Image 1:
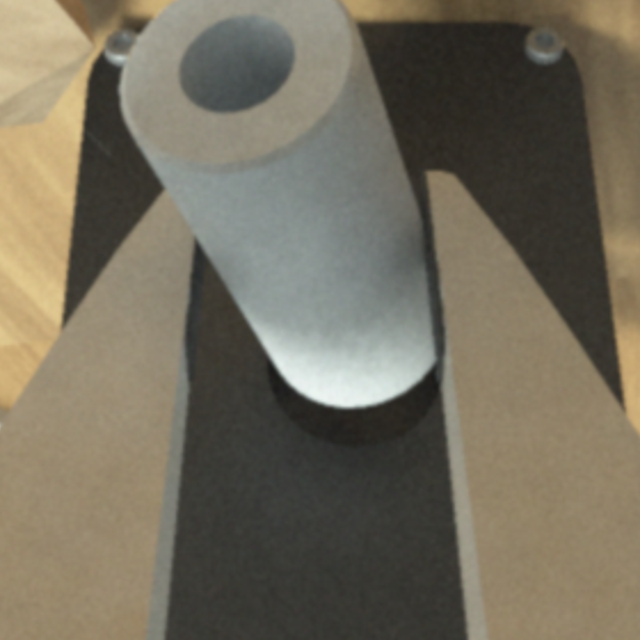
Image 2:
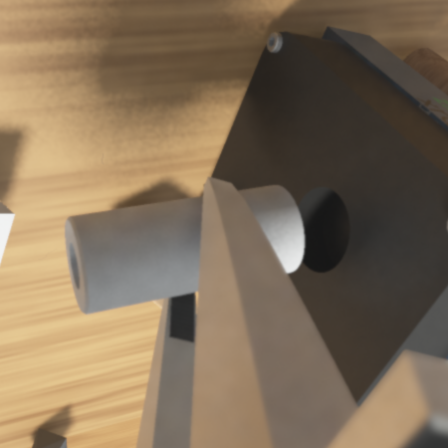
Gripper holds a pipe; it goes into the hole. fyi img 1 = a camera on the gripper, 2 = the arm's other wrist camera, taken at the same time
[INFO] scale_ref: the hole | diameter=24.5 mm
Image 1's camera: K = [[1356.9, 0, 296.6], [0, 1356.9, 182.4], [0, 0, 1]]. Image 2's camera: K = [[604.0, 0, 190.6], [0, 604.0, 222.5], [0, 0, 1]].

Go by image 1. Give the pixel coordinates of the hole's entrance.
[354, 363]
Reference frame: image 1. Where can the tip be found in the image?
[357, 319]
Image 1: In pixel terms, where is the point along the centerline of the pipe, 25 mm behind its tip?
[313, 225]
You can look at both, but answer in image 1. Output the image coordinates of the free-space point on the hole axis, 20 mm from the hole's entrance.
[358, 297]
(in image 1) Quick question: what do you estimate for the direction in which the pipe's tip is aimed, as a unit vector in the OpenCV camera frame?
[0.24, 0.52, 0.82]
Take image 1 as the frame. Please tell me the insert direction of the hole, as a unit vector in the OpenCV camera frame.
[0.01, 0.53, 0.85]
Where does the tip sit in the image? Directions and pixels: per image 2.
[280, 228]
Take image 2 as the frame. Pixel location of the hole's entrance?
[319, 229]
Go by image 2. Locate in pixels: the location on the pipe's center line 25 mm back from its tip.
[196, 244]
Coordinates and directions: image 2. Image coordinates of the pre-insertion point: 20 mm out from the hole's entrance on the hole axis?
[261, 228]
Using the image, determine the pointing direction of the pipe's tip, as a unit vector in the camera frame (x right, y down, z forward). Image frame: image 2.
[0.93, -0.16, 0.33]
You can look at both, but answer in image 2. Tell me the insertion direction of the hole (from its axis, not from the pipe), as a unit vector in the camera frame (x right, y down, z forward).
[0.88, 0.02, 0.47]
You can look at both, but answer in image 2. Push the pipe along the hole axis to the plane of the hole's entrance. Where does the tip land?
[319, 229]
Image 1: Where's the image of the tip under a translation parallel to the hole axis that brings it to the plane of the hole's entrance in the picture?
[354, 363]
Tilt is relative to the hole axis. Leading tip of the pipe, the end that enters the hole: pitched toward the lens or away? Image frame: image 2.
Toward the lens
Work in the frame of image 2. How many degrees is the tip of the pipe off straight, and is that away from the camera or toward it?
8°, toward the camera
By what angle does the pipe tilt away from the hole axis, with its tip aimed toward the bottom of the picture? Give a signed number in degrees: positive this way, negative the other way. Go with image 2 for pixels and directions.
-10
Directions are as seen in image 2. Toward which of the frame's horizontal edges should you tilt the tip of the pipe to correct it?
Toward the bottom edge
